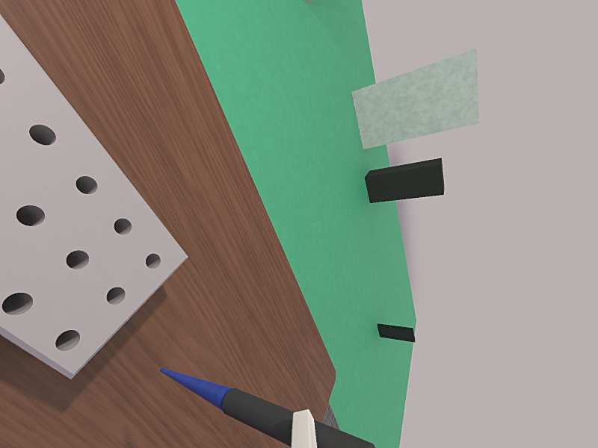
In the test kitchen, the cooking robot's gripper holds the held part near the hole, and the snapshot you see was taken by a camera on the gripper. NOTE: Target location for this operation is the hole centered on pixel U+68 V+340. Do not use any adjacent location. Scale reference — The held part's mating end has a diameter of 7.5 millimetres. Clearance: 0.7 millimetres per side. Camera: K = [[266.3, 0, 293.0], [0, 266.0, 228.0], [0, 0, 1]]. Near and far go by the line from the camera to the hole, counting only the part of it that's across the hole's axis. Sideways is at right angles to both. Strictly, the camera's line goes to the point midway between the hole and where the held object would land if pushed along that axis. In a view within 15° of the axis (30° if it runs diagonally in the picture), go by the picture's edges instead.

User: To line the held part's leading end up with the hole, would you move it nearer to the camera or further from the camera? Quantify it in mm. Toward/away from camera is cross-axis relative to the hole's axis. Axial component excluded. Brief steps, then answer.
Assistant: Tip at (161, 369), hole at (68, 340)
Gap along the axis ≈ 32.6 mm
Pushed straight in, it lands at (125, 355)
Its miss has a component of 56.8 px further from the camera
Scale that way ≈ 2.0 px/mm
Offset = 56.8 / 2.0 = 28.4 mm
=> Nearer, 28.4 mm
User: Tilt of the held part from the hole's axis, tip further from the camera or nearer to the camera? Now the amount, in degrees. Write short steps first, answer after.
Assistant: If it were straight, the held part would be seen about 37° from end-on
It's seen about 36° from end-on
Its rear end leans 37 - 36 = 1° nearer to the camera, so its tip points further from the camera
=> Further, 1°
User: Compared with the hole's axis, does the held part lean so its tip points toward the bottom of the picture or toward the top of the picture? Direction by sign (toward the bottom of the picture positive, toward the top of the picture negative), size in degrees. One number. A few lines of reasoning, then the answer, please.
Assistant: Tip at (161, 369)
50 mm back along its center line: (239, 404)
If it were straight, that would be at (242, 401)
The difference has a component of 4.5 px toward the bottom of the picture
At about 3.45 px/mm, that's 4.5 / 3.45 = 1.3 mm
Its rear end leans asin(1.3 / 50) = 1° that way, so its tip points toward the top of the picture
=> -1
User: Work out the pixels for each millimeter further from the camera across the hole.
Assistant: 2.3
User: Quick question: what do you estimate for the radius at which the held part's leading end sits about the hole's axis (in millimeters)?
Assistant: 28.5 mm
